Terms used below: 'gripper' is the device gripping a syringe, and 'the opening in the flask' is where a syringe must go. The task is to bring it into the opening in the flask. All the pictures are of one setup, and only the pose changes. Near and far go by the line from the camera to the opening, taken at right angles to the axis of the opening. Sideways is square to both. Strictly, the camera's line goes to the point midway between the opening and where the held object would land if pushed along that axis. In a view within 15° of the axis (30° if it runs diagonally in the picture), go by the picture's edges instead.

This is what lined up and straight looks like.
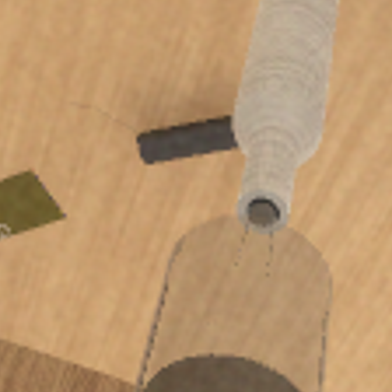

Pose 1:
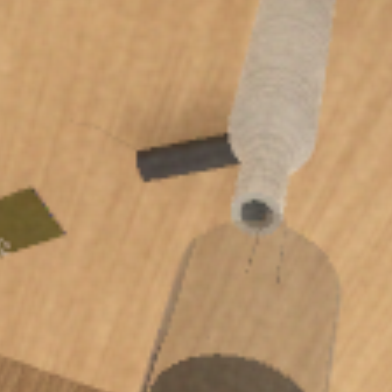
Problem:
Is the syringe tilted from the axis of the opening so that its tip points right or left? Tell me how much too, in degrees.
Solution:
right, 1 degree
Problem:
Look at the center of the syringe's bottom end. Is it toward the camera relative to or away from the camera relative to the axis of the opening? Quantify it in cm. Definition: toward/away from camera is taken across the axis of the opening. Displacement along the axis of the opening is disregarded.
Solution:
toward, 0.12 cm
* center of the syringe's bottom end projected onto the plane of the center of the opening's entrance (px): [276, 211]

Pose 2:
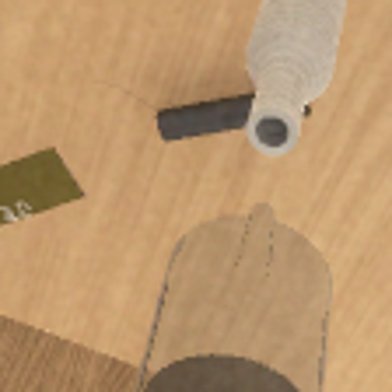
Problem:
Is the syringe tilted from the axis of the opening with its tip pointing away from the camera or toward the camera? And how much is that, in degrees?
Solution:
toward, 2 degrees
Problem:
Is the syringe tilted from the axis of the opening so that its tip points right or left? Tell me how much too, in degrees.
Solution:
left, 2 degrees
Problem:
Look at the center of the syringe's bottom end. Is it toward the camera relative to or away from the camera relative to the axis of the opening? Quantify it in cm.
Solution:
away, 0.62 cm
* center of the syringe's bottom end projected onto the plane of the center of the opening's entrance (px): [272, 172]

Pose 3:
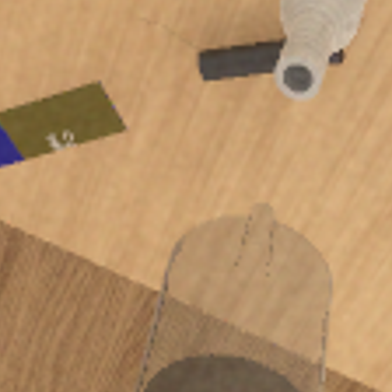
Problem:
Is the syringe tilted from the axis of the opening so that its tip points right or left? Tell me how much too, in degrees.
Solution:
left, 5 degrees
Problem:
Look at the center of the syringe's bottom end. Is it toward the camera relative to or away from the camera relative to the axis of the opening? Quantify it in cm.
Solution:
away, 0.35 cm
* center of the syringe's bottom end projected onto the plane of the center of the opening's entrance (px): [298, 101]

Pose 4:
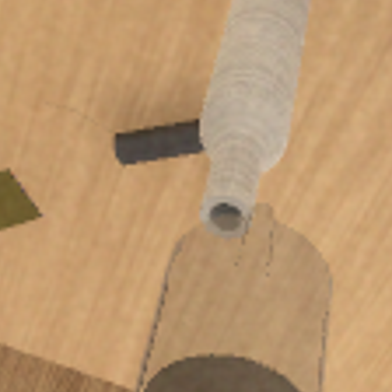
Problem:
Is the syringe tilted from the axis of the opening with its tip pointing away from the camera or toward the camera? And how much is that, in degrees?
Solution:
0 degrees
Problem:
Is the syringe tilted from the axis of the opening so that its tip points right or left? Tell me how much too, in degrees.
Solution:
0 degrees
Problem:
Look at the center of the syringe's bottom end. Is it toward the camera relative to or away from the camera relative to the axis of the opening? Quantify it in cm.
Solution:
toward, 0.34 cm
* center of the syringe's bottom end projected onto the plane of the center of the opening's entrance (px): [263, 205]

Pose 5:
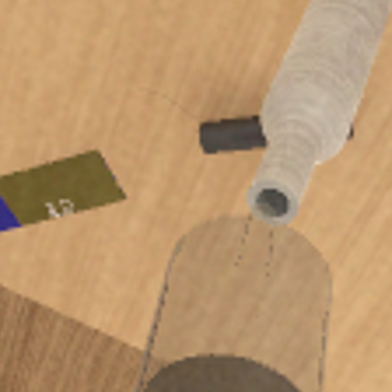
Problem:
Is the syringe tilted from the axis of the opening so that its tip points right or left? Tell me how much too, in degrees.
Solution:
left, 7 degrees
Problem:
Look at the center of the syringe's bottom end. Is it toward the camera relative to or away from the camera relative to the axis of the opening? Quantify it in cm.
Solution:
away, 0.07 cm
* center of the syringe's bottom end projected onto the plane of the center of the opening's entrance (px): [265, 204]

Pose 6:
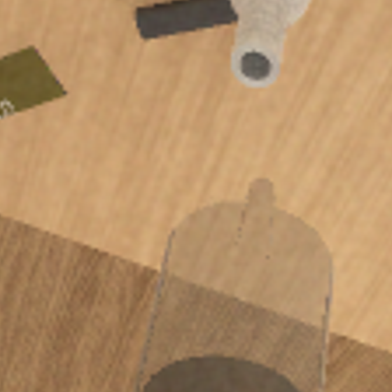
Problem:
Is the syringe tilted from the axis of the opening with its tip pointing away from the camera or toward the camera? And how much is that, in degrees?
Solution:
0 degrees
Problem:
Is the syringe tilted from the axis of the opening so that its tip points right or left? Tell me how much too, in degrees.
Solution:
0 degrees
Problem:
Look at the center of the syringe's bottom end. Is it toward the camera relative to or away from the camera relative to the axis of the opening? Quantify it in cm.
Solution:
away, 0.07 cm
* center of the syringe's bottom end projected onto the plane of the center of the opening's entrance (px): [279, 75]
